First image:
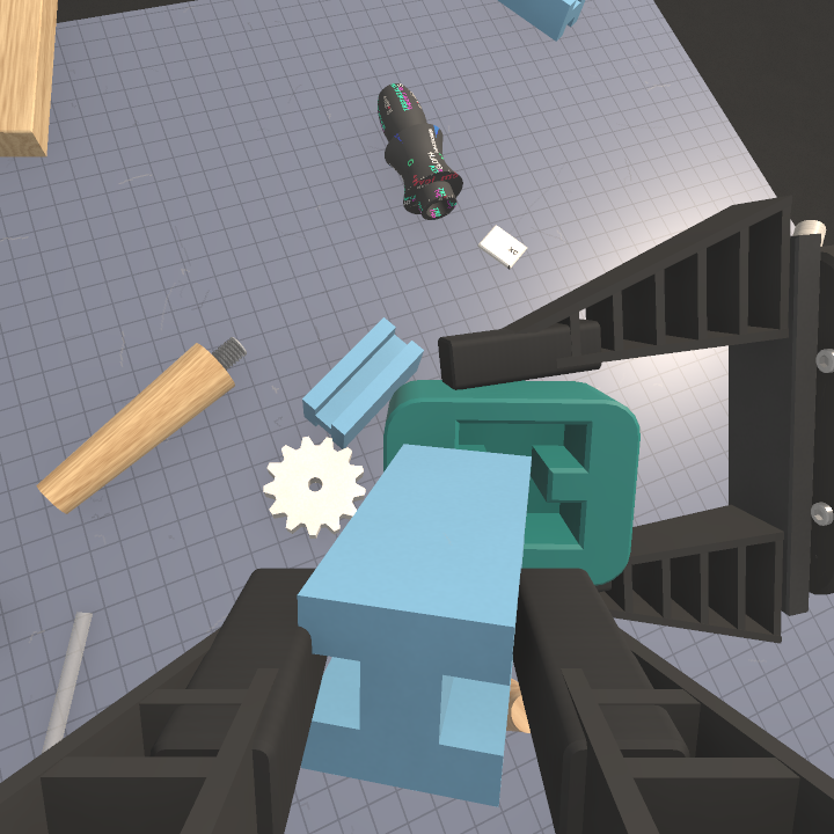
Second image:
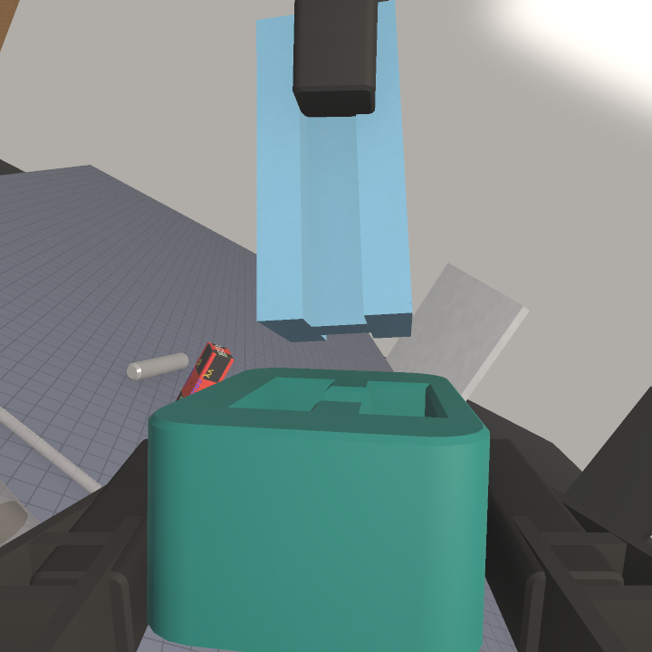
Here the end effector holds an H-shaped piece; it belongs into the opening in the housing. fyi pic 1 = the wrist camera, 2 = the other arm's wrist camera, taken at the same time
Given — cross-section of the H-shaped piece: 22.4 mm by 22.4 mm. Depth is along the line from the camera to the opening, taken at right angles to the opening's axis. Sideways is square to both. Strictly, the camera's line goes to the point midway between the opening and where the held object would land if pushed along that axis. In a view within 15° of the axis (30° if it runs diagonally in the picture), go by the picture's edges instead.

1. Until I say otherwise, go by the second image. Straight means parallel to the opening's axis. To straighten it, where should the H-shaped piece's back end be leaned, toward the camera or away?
It should be leaned toward the camera.
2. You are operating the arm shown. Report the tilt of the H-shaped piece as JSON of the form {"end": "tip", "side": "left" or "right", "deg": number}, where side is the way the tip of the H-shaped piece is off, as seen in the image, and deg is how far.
{"end": "tip", "side": "right", "deg": 3}
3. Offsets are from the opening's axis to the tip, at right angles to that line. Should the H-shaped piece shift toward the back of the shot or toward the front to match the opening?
Toward the front
